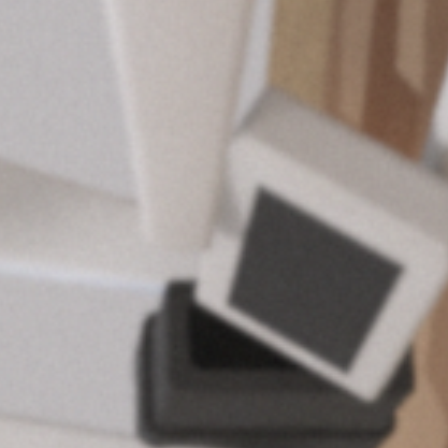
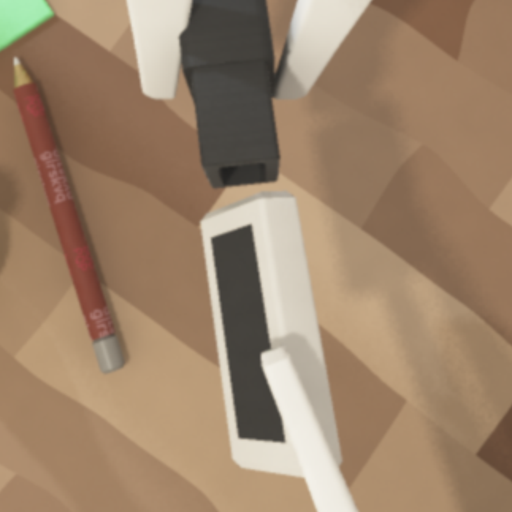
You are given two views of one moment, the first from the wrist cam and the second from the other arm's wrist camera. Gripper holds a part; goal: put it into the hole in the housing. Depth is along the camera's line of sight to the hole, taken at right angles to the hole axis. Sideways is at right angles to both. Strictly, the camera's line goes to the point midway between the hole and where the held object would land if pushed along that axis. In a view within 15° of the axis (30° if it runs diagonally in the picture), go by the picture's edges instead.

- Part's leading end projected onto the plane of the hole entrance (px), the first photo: (290, 338)

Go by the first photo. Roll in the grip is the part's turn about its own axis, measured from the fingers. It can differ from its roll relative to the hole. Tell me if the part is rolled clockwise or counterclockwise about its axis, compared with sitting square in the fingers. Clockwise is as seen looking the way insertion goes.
Clockwise

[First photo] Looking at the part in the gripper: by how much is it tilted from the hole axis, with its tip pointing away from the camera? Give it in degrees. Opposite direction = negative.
-0.5
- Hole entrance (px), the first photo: (290, 335)

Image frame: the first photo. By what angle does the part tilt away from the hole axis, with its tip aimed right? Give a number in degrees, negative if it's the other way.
2.3

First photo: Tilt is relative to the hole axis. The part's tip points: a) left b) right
b
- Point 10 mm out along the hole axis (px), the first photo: (304, 310)
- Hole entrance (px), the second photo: (242, 175)
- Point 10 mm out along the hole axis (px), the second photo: (249, 229)
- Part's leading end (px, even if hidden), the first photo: (297, 325)
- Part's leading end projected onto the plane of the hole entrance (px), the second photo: (241, 175)
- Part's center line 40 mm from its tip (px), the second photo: (280, 437)
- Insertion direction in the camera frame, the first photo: [-0.06, 0.38, 0.92]
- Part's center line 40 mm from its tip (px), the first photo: (351, 190)
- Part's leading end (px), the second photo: (244, 202)
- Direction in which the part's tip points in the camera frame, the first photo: [-0.03, 0.40, 0.92]

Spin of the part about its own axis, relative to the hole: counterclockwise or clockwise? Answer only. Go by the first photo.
Clockwise

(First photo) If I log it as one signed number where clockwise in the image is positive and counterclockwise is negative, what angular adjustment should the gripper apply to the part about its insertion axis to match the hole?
-31.8°
